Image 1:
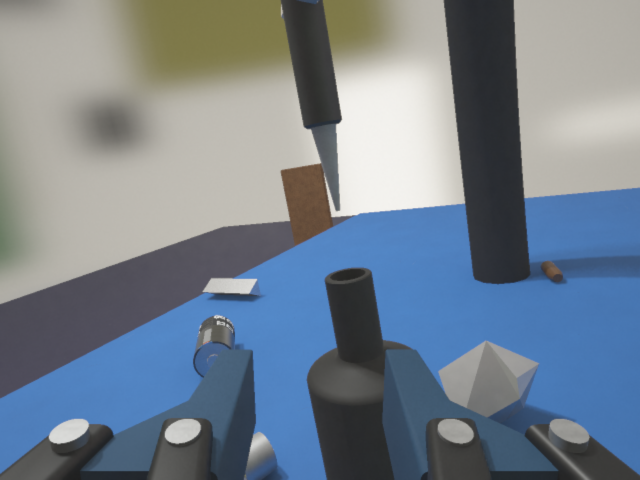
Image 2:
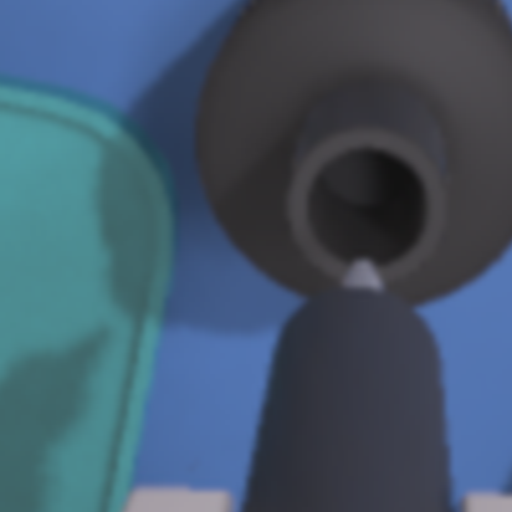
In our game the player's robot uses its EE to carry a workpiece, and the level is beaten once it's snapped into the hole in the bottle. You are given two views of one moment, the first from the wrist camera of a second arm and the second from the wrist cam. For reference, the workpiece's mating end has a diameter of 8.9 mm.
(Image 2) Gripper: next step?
It's lined up and straight, so guide it straight in.
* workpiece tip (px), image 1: [338, 210]
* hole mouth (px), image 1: [347, 274]
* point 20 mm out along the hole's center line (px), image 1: [338, 221]
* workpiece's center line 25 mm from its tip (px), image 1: [325, 140]
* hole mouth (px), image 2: [367, 207]
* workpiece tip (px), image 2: [362, 269]
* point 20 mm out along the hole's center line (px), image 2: [365, 254]
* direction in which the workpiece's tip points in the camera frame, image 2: [0.04, -0.09, 0.99]
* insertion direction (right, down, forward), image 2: [0.04, -0.09, 0.99]
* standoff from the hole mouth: 23.9 mm
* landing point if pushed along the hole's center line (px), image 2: [365, 211]
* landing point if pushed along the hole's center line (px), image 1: [349, 274]
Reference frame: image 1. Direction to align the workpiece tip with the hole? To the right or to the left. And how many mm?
0.5 mm left
